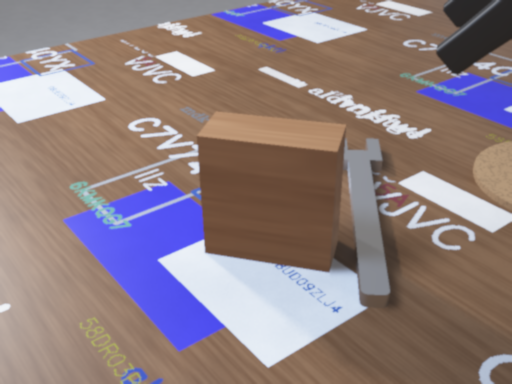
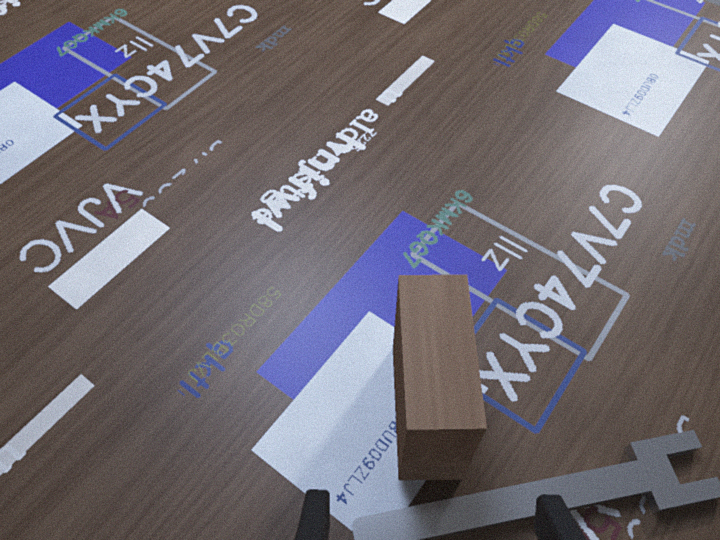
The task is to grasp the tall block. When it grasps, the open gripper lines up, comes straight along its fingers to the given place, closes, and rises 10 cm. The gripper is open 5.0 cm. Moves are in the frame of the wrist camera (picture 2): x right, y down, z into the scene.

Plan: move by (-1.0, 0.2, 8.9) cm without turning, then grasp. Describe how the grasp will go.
A finger hits the tall block on the way in.
